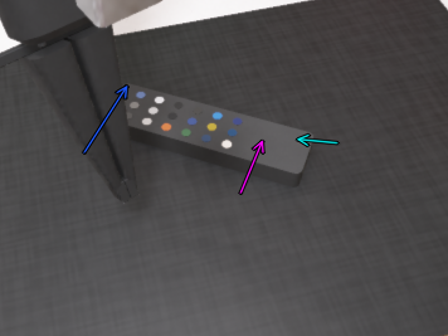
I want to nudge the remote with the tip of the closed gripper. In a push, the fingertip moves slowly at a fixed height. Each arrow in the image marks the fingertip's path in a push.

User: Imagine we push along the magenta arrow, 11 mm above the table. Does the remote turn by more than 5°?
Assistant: Yes
